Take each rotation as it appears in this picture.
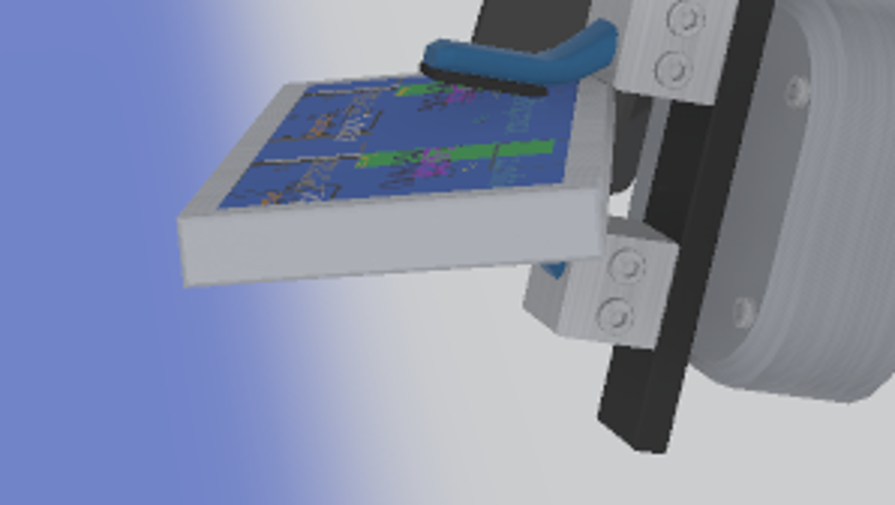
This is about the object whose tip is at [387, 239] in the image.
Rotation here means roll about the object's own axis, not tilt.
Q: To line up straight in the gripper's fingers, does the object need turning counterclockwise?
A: no
